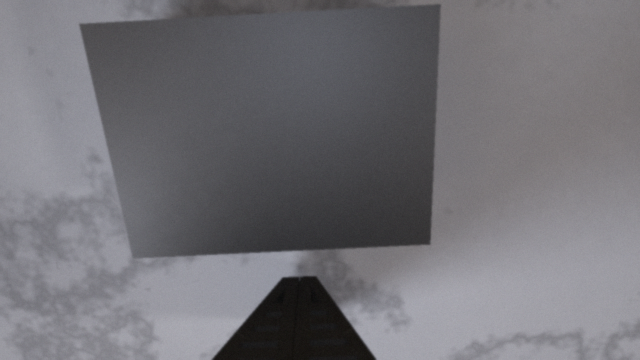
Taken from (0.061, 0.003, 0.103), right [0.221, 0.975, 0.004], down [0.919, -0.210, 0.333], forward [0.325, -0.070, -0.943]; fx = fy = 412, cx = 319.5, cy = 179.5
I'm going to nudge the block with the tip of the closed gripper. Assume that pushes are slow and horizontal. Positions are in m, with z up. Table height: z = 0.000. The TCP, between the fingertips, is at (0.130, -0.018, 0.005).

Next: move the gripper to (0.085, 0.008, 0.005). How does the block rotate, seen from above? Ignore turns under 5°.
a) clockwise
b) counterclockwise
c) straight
b
